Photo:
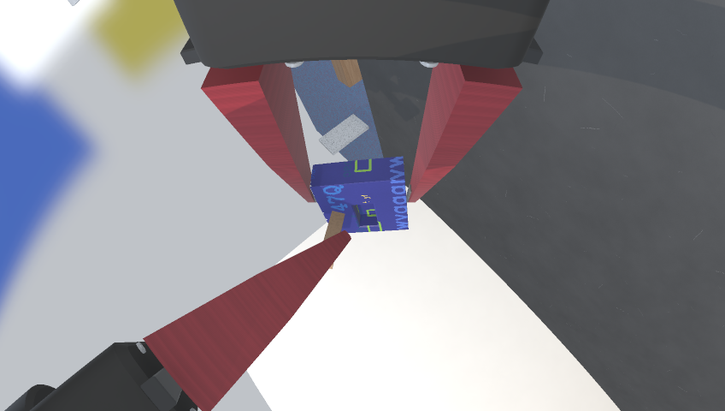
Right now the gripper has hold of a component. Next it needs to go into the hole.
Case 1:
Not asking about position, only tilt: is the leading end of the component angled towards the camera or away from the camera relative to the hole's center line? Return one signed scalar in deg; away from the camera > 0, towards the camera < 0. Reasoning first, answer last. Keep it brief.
Leading end at (336, 224)
10 mm back along its center line: (333, 235)
If it were straight, that would be at (335, 238)
The difference has a component of 2.1 px towards the camera
At about 0.78 px/mm, that's 2.1 / 0.78 = 2.7 mm
Its rear end leans asin(2.7 / 10) = 16° that way, so its leading end points away from the camera
=> 16

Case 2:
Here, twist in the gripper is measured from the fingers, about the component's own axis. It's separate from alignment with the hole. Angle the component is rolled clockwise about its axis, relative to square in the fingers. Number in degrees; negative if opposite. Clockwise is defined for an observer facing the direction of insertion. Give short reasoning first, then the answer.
Across its leading end, its midline runs from (330, 222) to (342, 225)
Square in the fingers, that would run from (330, 221) to (341, 227)
So it's rolled about 21° counterclockwise
=> -21

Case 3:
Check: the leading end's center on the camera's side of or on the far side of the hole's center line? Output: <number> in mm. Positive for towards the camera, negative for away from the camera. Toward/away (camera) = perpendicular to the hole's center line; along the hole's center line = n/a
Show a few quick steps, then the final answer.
Leading end at (336, 224), hole at (366, 216)
Gap along the axis ≈ 4.2 mm
Pushed straight in, it lands at (336, 218)
Its miss has a component of 3.4 px away from the camera
Scale that way ≈ 0.84 px/mm
Offset = 3.4 / 0.84 = 4.0 mm
=> -4.0

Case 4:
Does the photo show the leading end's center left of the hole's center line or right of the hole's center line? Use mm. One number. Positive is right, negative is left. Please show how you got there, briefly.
Leading end at (336, 224), hole at (366, 216)
Gap along the axis ≈ 4.2 mm
Pushed straight in, it lands at (336, 218)
Its miss has a component of 29.4 px left
Scale that way ≈ 1.63 px/mm
Offset = 29.4 / 1.63 = 18.0 mm
=> -18.0

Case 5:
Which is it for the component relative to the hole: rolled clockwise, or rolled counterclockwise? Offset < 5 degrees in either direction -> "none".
clockwise

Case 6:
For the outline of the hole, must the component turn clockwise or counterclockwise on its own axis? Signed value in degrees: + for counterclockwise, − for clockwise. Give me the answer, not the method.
20
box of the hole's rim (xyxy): [352, 204, 378, 226]
